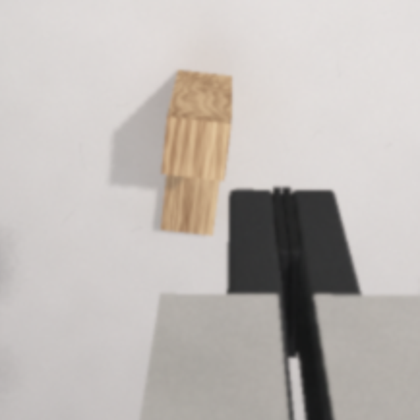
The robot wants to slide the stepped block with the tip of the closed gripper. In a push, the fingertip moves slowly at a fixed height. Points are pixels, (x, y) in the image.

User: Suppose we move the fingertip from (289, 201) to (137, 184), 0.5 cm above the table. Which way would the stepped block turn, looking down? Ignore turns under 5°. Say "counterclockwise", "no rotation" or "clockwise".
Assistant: clockwise
